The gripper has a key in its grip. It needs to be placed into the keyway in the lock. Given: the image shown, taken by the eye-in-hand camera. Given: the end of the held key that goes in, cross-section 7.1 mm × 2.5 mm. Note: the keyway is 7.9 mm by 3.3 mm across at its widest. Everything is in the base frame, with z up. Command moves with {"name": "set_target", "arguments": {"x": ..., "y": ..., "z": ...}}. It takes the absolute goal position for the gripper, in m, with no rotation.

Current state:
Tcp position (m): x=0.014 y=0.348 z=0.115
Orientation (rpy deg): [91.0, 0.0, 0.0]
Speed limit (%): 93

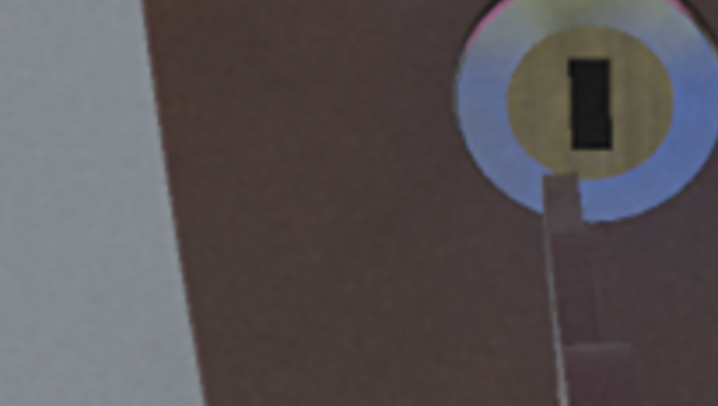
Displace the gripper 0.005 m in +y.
{"name": "set_target", "arguments": {"x": 0.014, "y": 0.353, "z": 0.115}}
